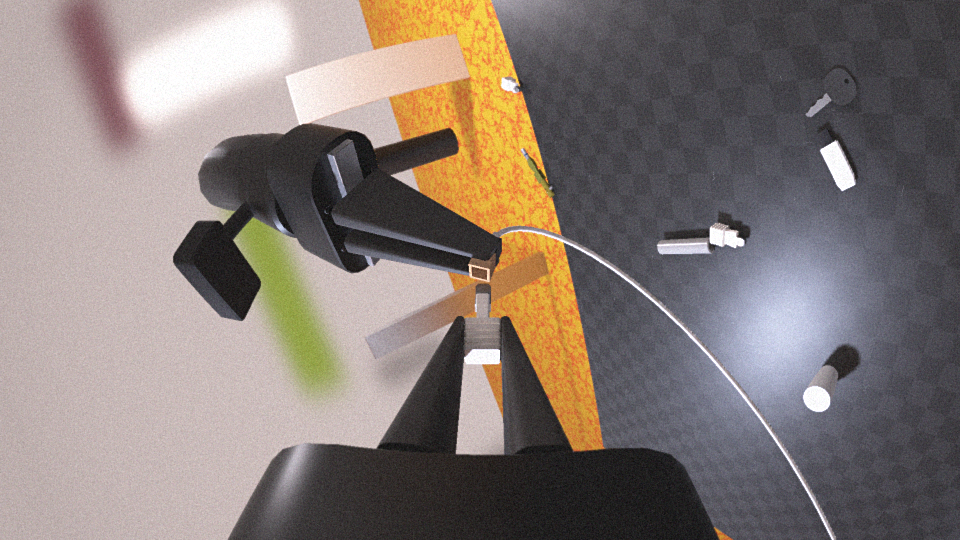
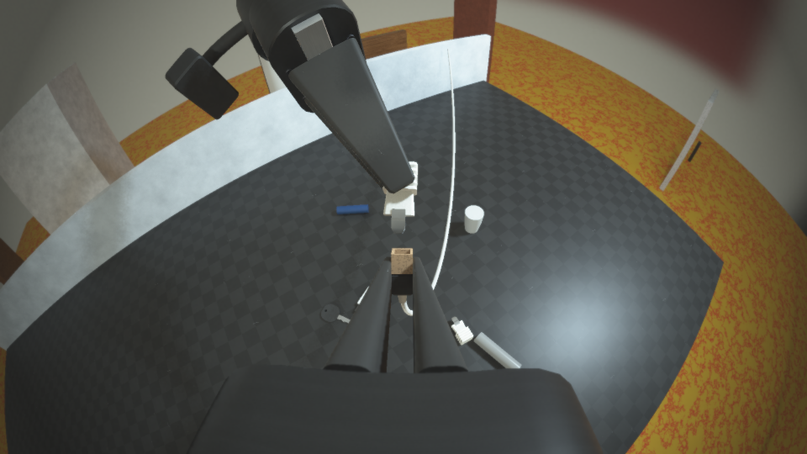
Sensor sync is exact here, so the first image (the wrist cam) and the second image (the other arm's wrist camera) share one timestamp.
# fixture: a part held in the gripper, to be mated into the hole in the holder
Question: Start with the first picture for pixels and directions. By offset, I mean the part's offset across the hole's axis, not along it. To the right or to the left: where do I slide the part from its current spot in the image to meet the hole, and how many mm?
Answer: To the left, 4 mm
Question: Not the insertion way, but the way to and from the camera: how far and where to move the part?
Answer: 4 mm farther from the camera
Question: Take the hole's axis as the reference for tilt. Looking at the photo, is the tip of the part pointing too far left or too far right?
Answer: It's pointing too far left.
